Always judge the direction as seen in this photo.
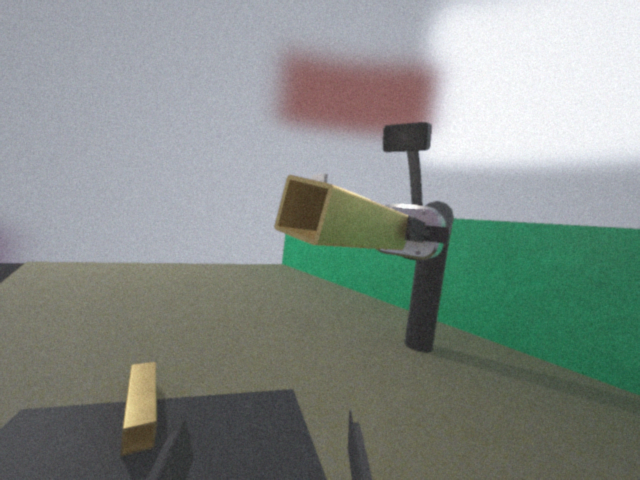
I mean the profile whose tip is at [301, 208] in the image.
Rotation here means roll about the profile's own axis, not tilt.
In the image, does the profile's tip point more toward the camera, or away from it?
toward

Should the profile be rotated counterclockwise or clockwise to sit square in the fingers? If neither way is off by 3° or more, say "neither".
counterclockwise

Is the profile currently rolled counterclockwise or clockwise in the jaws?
clockwise
